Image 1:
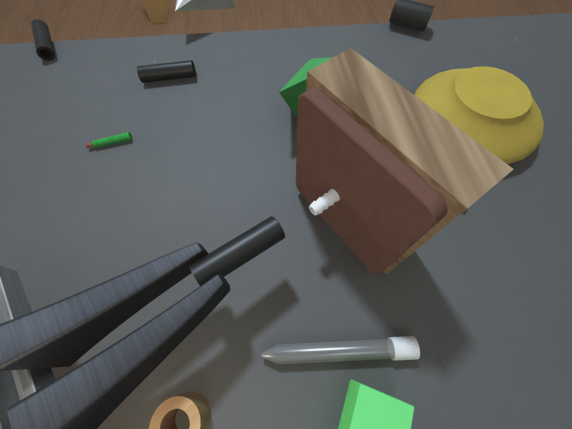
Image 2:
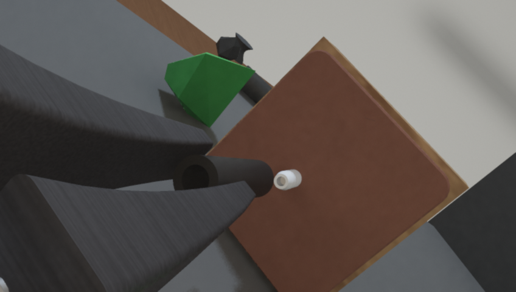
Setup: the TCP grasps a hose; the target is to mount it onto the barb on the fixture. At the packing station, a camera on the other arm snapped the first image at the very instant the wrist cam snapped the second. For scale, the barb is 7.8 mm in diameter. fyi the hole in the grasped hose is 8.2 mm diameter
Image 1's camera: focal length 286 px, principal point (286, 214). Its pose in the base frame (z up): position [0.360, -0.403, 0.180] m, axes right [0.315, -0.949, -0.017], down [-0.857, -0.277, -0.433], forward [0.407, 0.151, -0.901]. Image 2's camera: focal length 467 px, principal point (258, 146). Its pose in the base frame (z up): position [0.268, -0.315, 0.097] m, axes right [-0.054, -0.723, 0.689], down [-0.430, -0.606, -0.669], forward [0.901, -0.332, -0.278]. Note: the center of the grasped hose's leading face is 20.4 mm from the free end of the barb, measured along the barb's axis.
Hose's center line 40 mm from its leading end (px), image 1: (209, 269)
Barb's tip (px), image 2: (281, 181)

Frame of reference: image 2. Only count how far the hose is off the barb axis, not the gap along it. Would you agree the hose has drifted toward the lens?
No

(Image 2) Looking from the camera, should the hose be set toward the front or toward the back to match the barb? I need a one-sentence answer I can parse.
It should be set toward the front.
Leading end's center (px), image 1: (278, 227)
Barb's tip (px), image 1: (312, 210)
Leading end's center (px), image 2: (256, 178)
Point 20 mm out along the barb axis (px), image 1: (282, 231)
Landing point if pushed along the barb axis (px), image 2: (275, 174)
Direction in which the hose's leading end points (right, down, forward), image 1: [0.82, -0.50, 0.30]
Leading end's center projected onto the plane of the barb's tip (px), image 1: (308, 206)
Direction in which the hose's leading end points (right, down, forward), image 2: [0.34, 0.06, 0.94]

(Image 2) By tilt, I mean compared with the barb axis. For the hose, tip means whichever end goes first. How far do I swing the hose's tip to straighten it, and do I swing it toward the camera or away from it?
2°, toward the camera
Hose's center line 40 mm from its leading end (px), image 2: (207, 179)
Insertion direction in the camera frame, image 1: [0.80, -0.55, 0.25]

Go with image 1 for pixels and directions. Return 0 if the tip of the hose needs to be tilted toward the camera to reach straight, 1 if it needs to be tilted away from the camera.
0
